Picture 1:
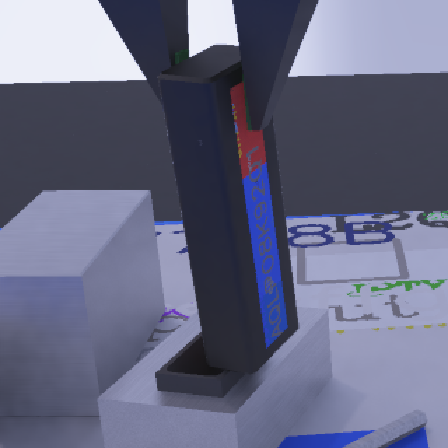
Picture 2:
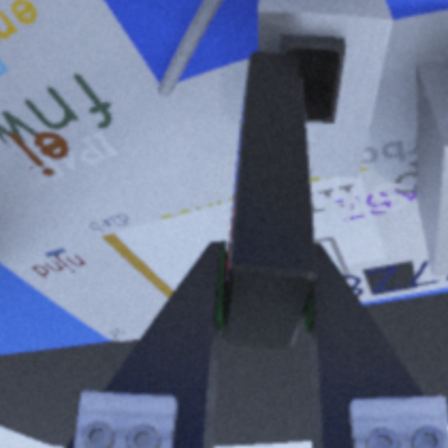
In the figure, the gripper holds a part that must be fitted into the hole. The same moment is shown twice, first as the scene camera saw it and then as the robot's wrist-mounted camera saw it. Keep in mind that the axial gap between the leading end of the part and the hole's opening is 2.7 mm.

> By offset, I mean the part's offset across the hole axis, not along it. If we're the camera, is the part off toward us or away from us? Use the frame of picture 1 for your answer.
toward us
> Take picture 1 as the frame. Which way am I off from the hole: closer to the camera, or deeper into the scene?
Closer to the camera.
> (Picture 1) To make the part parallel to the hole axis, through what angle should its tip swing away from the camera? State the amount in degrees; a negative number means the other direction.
-5.4
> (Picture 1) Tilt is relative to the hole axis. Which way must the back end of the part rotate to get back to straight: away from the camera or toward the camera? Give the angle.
Away from the camera, 5.4°
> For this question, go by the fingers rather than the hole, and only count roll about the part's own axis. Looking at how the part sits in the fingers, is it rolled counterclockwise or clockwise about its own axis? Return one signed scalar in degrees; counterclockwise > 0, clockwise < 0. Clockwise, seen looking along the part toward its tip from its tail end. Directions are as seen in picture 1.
-7.2
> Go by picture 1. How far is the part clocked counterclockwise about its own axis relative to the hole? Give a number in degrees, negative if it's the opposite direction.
-7.2
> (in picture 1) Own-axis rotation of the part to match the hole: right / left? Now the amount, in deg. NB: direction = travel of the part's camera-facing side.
right, 7.2°
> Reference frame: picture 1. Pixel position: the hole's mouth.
(212, 352)
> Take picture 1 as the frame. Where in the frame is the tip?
(254, 347)
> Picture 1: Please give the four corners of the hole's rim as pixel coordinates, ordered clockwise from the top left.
(163, 371), (208, 329), (259, 334), (217, 377)
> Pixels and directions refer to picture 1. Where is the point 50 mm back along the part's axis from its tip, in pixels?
(232, 194)
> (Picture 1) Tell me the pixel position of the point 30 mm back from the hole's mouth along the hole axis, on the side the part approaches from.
(202, 260)
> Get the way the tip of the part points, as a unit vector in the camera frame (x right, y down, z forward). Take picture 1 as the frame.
[0.02, 0.87, 0.50]
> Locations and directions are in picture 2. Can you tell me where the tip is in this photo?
(269, 90)
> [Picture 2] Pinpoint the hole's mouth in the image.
(309, 85)
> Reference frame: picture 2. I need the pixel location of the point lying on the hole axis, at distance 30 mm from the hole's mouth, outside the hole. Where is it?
(314, 144)
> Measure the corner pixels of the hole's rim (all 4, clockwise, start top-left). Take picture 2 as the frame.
(286, 47), (340, 50), (330, 120), (282, 118)
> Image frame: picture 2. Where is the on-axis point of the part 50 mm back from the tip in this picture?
(267, 189)
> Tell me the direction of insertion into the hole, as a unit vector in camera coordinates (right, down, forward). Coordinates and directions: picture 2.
[0.00, -0.86, 0.51]
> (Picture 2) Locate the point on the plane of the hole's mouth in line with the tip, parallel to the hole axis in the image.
(269, 85)
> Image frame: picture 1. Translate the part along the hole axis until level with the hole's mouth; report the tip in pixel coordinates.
(255, 355)
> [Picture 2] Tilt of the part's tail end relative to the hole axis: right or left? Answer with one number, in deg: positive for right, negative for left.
0.4
